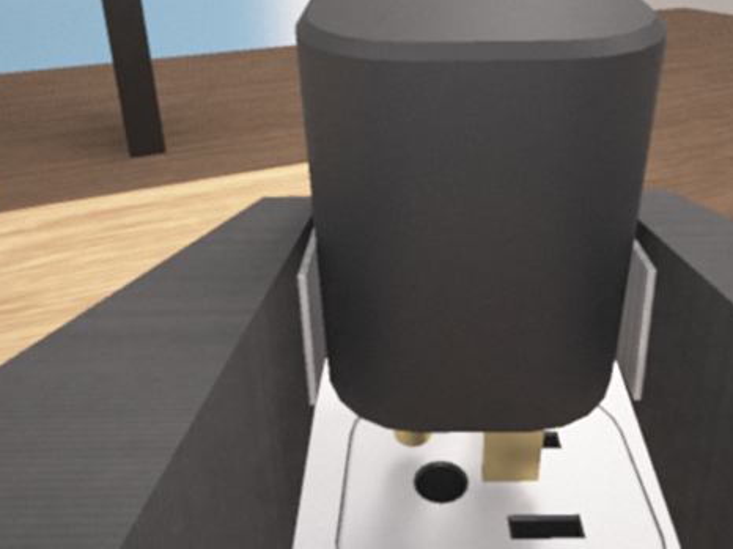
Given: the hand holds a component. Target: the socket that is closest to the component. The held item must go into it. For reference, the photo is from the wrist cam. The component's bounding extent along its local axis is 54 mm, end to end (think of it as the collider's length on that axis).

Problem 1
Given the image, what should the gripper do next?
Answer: Tilt the component's top 7° away from the viewer, pivoting on its tip. Shift the component 3.7 mm to the right and 5.0 mm toward the viewer. Then push it straight in.

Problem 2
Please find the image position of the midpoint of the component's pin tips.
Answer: x=461, y=433

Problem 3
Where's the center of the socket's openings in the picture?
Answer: x=491, y=480

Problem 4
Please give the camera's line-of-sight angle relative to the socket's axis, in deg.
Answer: 45°

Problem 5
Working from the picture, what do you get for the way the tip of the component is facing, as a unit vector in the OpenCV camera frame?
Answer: [0.01, 0.89, 0.46]

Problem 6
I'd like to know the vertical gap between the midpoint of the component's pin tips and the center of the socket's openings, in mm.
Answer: 2.1 mm

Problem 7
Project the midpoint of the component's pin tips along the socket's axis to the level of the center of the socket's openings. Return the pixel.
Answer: x=461, y=447

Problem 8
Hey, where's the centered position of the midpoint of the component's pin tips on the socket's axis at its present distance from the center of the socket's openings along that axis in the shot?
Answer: x=492, y=466

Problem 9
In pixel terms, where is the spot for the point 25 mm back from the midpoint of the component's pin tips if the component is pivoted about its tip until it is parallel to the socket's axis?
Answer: x=461, y=250

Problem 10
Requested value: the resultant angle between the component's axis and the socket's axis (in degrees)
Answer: 7°
